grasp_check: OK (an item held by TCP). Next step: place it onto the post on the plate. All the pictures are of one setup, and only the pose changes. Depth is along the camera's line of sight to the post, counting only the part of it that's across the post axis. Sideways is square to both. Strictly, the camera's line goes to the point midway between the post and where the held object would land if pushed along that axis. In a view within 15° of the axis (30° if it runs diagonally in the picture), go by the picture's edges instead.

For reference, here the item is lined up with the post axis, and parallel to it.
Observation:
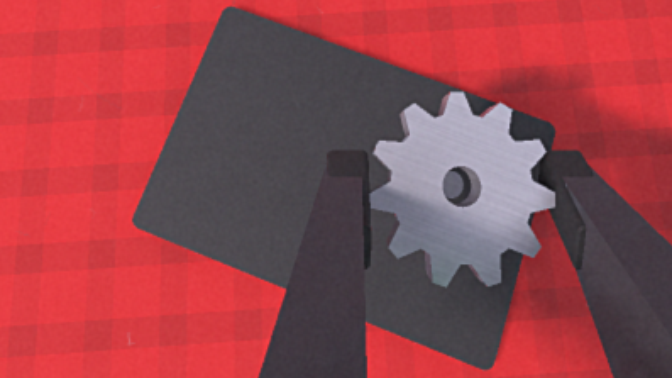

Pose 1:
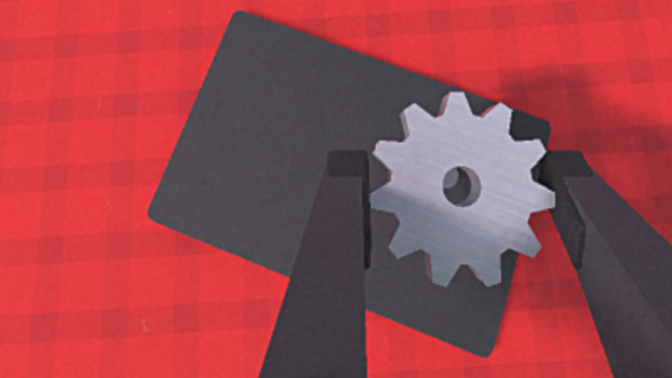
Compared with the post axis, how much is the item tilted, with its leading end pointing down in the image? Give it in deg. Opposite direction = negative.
-1

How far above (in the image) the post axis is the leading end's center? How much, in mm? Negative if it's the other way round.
-2.2
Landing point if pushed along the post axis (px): [447, 184]

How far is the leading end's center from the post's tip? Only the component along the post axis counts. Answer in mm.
Hard to tell from nearly end-on: roughly 8 to 26 mm. A look from the side would help.

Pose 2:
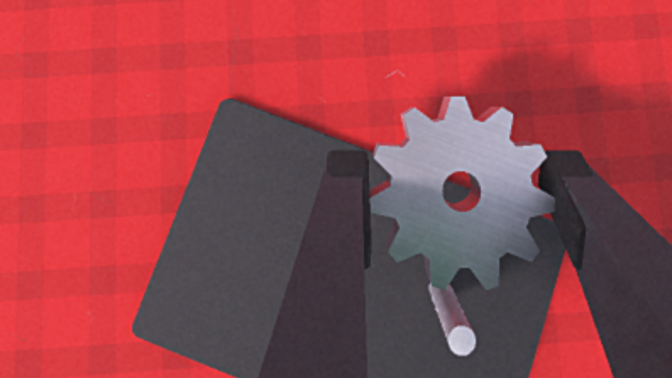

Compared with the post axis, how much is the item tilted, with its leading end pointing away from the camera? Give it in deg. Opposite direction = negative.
2

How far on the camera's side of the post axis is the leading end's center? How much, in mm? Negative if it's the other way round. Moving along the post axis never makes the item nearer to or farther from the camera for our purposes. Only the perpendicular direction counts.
29.0
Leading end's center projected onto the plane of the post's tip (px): [451, 182]
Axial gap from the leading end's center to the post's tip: 2.8 mm

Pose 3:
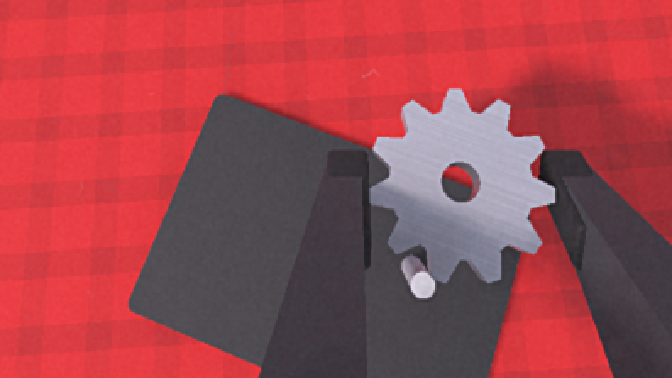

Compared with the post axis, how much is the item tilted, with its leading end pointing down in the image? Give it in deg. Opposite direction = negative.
3

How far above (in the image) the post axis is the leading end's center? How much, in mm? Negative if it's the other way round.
23.2
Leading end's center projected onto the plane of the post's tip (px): [442, 184]

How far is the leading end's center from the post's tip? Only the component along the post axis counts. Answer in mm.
Hard to tell from nearly end-on: roughly 19 to 38 mm. A look from the side would help.

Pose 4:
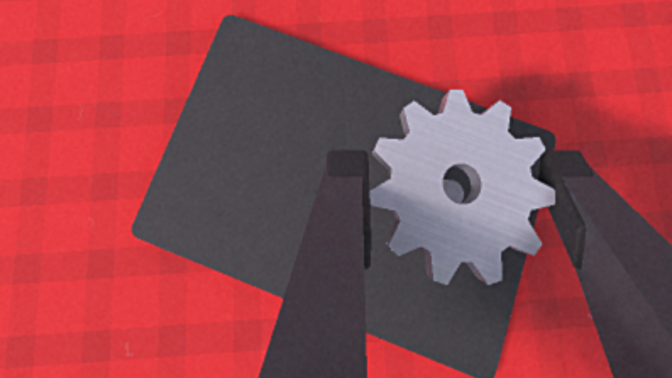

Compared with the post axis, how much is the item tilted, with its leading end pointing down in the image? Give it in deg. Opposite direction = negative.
2

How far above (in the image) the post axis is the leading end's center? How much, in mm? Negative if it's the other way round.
1.9
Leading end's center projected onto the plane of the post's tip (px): [450, 184]

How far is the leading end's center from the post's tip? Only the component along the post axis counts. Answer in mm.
Hard to tell from nearly end-on: roughly 1 to 18 mm. A look from the side would help.
